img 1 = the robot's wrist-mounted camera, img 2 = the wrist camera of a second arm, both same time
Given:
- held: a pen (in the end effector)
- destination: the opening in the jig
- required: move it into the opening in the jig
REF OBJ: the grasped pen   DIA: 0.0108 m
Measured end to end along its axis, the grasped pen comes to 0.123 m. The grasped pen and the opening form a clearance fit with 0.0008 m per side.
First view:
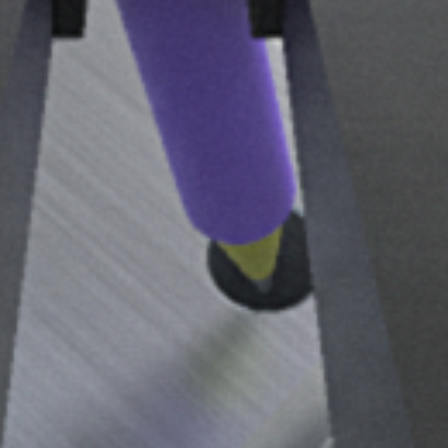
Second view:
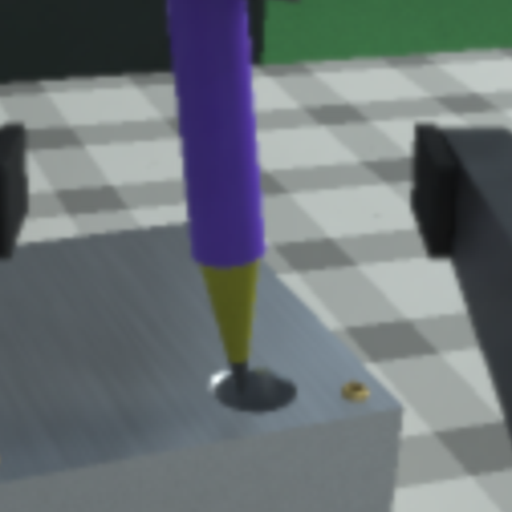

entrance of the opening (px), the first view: (265, 255)
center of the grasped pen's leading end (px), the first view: (264, 286)
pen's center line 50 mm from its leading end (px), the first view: (199, 49)
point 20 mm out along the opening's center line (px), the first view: (273, 171)
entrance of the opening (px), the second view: (253, 389)
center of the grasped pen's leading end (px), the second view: (241, 391)
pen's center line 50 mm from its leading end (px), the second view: (212, 72)
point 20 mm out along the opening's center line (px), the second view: (260, 273)
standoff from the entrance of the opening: 1.7 mm
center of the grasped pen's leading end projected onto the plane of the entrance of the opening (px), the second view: (240, 401)
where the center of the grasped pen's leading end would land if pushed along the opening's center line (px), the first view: (263, 293)

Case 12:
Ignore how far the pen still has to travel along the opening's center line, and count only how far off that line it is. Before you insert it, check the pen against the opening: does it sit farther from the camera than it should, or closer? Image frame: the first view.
Closer

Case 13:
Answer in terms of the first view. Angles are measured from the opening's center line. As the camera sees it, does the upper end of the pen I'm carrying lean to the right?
No

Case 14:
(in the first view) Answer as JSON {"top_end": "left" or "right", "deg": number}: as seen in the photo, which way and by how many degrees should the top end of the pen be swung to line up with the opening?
{"top_end": "right", "deg": 8}

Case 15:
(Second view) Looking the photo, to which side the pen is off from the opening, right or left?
Left
